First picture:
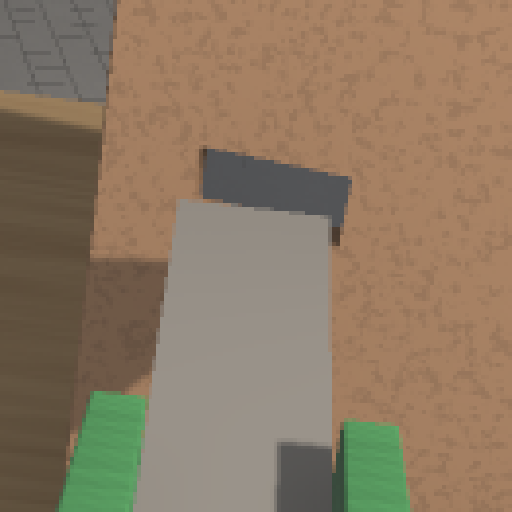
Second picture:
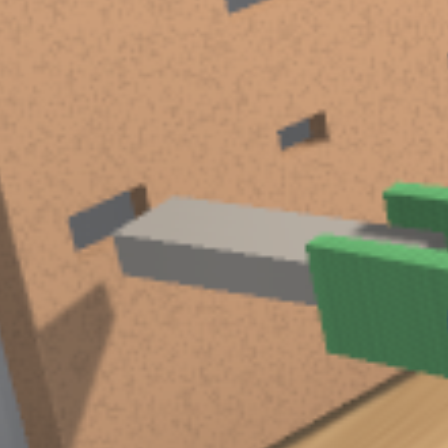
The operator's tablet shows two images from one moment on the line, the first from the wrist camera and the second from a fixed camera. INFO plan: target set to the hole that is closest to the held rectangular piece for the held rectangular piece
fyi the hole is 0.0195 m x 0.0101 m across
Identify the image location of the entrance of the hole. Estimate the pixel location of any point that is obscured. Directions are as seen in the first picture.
x=270, y=197
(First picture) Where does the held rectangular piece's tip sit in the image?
x=249, y=240
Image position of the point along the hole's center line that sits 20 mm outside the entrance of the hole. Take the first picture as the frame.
x=239, y=268
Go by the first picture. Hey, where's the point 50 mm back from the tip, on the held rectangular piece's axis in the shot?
x=233, y=482
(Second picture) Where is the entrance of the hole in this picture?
x=111, y=223
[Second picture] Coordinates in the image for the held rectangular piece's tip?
x=148, y=235
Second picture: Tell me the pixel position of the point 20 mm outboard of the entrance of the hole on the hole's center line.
x=175, y=239
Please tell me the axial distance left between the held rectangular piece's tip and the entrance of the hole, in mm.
11.8 mm
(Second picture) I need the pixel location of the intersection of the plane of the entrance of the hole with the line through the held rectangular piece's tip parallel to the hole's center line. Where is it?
x=110, y=225
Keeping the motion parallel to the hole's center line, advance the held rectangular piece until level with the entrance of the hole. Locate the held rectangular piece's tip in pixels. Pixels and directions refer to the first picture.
x=267, y=199
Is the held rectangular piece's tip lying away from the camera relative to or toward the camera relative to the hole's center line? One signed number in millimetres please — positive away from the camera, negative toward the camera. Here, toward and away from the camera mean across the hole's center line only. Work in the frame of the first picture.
+0.4
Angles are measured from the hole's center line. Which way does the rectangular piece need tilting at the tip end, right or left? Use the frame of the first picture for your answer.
Right
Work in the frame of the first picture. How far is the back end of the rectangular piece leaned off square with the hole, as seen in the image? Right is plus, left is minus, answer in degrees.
9°
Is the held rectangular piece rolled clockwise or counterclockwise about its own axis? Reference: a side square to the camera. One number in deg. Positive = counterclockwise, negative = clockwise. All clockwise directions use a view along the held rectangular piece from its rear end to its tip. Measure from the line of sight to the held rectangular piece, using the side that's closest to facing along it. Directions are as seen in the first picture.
-3
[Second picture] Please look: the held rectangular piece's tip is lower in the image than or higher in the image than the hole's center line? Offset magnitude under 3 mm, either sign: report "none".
none
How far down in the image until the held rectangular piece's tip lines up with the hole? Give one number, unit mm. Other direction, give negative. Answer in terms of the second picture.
-0.5
